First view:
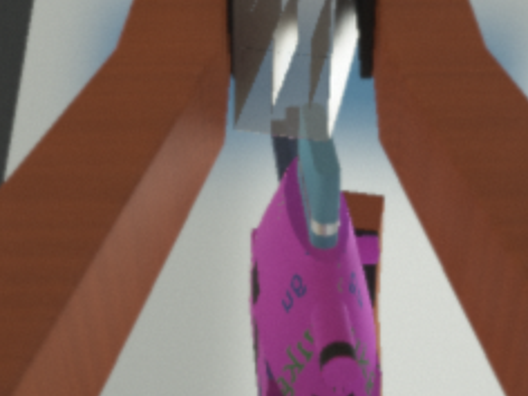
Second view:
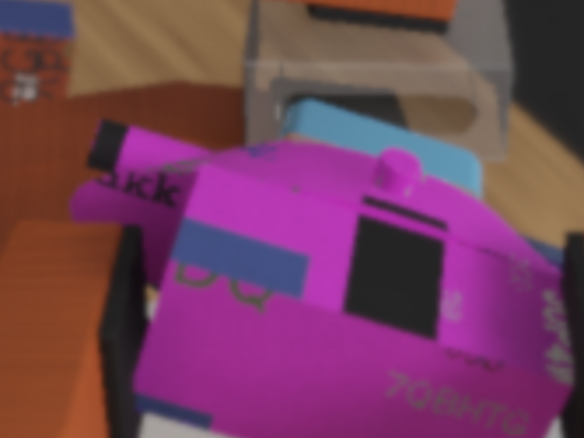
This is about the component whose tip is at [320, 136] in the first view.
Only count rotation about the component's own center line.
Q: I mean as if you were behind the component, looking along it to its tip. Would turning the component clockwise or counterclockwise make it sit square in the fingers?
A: counterclockwise
